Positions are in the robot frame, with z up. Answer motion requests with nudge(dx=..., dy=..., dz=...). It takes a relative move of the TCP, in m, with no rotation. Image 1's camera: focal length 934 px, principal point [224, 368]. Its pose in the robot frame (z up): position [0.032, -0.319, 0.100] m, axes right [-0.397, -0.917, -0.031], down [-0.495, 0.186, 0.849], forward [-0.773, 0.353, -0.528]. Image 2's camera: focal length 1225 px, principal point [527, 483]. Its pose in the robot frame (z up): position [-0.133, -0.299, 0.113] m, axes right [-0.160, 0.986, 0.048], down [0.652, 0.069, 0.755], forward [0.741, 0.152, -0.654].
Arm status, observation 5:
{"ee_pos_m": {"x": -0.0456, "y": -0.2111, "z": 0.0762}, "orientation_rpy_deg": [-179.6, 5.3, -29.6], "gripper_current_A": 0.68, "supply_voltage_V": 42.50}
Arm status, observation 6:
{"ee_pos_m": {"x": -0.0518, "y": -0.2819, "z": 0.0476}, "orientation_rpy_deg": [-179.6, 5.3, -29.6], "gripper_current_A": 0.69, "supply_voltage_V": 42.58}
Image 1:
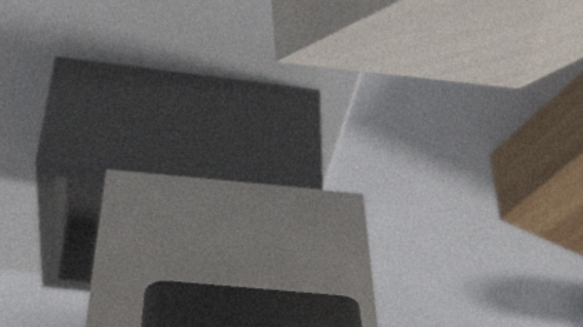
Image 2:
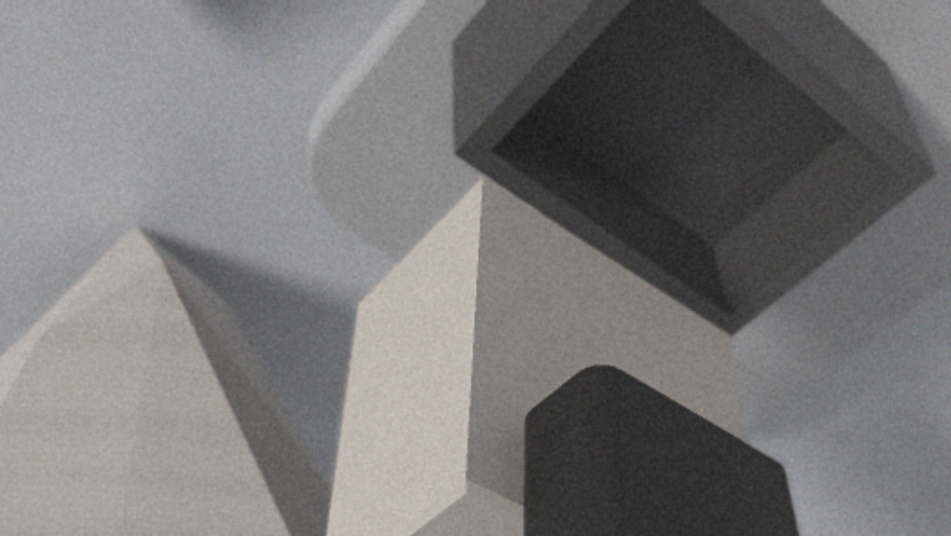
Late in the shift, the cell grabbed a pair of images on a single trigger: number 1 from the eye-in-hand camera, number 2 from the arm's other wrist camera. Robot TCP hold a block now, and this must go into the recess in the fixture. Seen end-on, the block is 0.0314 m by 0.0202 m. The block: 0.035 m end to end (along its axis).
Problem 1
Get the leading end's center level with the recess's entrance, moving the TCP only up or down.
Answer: nudge(dx=0.0000, dy=0.0000, dz=-0.0119)
